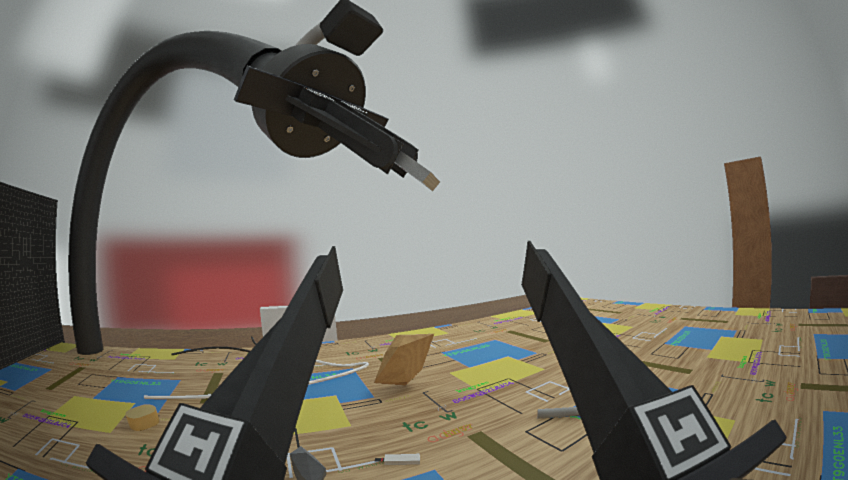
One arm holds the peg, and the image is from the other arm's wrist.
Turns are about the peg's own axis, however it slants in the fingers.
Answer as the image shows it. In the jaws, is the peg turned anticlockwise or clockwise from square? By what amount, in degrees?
16° clockwise
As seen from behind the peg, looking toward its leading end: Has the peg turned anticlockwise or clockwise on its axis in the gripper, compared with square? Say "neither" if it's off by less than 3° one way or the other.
anticlockwise
